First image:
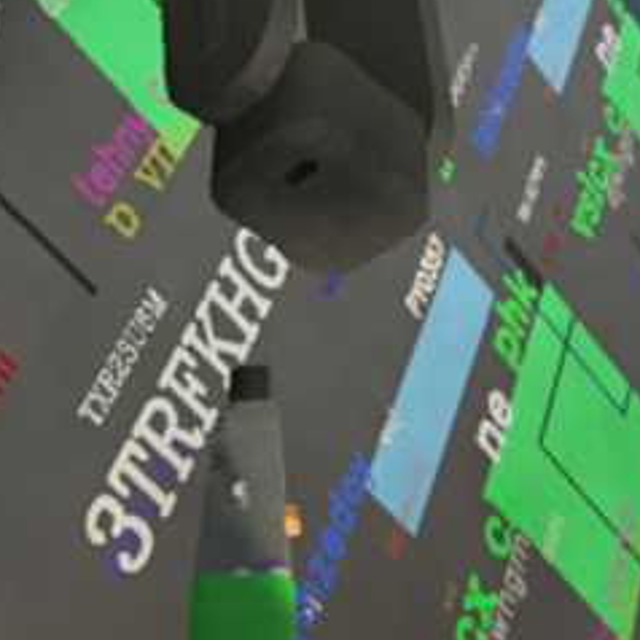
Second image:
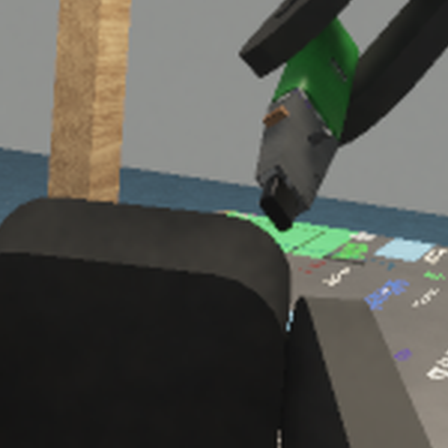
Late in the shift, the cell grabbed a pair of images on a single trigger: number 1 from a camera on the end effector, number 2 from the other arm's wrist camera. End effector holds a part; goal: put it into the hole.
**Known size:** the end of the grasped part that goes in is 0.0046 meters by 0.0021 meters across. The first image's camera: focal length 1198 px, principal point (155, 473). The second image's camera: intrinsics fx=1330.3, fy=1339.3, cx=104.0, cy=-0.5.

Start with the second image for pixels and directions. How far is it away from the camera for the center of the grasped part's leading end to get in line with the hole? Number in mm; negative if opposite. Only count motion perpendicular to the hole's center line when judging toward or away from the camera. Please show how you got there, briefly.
The second image: tip at (275, 214), hole at (223, 280)
The first image: tip at (250, 371), hole at (300, 172)
Let g be the gap along the axis, d the offset away from the second image's camera, and s the offset to the right in the second image
s ≈ 3.8 mm
In the second image it looks 8.1 mm out along the axis: 0.37 g - 0.93 d + 0.04 s = 8.1
In the first image it looks 21.1 mm out along the axis: 0.7 g + 0.55 d - 0.45 s = 21.1
Solving: g = 29.9 mm, d = 3.4 mm
Answer: -3.4
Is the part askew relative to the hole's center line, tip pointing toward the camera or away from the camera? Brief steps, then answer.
Tip at (275, 214)
50 mm back along its center line: (320, 73)
If it were straight, that would be at (291, 103)
The difference has a component of 35.2 px toward the camera
At about 6.81 px/mm, that's 35.2 / 6.81 = 5.2 mm
Its back end leans asin(5.2 / 50) = 6° that way, so its tip points away from the camera
Answer: Away
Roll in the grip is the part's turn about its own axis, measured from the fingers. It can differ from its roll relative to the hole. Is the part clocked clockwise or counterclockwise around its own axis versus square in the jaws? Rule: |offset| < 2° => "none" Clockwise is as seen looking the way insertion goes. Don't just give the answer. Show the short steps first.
Across its tip, its midline runs from (263, 197) to (288, 231)
Square in the fingers, that would run from (260, 198) to (290, 230)
So it's rolled about 9° counterclockwise
Answer: Counterclockwise
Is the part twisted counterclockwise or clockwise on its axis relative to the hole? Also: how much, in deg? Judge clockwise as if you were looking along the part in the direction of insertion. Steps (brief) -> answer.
Across its tip, its midline runs from (263, 197) to (288, 231)
Matched to the hole, that would run from (277, 194) to (274, 234)
So it's rolled about 39° clockwise
Answer: Clockwise, 39°
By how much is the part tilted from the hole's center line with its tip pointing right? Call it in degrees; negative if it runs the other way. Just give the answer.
-4
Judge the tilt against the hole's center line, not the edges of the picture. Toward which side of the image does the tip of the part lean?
Left
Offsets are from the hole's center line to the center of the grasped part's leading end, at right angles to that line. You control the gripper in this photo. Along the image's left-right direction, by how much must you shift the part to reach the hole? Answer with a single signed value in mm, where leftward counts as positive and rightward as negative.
+3.8 mm
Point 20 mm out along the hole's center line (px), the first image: (297, 301)
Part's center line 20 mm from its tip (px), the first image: (245, 519)
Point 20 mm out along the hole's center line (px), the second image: (240, 207)
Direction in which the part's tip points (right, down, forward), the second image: [-0.25, 0.25, -0.94]
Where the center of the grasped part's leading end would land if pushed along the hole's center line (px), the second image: (260, 324)
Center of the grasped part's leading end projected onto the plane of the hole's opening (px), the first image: (259, 174)
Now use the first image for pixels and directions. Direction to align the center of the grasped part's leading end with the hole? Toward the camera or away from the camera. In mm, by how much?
Toward, 0.3 mm
